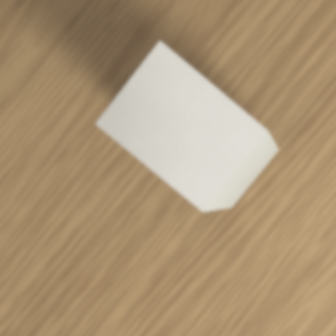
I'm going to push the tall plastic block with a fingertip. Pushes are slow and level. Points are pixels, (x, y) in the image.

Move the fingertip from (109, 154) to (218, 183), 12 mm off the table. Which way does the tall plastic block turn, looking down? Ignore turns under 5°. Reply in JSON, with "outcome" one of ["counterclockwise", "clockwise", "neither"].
{"outcome": "counterclockwise"}

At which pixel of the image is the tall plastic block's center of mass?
(202, 138)

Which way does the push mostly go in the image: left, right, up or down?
right
